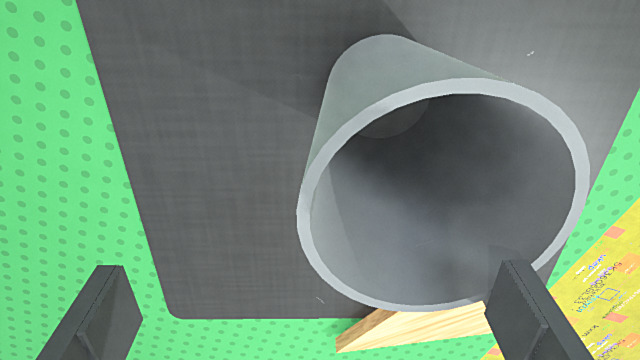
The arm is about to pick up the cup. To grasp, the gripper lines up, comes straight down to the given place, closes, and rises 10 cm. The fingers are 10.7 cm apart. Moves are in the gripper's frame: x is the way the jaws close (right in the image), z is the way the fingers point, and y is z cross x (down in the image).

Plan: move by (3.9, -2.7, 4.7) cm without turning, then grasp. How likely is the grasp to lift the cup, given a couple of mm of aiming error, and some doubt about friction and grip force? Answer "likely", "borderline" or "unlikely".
likely

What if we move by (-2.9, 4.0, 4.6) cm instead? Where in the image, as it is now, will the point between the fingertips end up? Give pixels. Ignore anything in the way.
(251, 273)

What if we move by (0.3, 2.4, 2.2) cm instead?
(322, 288)
